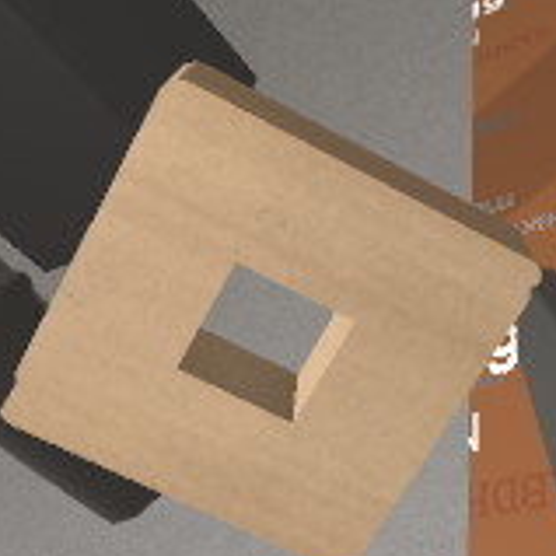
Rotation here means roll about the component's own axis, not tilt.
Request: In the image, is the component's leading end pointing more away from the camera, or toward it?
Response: away
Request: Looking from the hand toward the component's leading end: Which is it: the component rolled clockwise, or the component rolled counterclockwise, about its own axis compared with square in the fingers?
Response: clockwise
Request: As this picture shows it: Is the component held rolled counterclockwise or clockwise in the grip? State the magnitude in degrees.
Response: 28.9 degrees clockwise
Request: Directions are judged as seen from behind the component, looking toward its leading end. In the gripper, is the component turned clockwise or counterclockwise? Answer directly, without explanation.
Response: clockwise
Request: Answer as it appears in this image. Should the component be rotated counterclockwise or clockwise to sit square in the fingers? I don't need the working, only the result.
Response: counterclockwise
